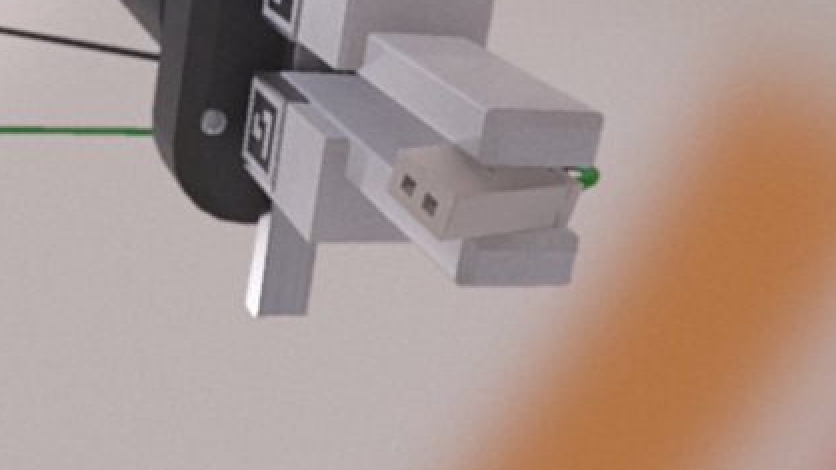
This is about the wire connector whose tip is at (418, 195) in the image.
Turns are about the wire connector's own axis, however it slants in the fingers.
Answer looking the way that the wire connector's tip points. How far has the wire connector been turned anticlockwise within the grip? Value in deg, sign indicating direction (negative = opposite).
12.1
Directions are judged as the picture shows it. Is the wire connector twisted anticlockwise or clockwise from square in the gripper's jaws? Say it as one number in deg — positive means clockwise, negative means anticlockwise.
12.1
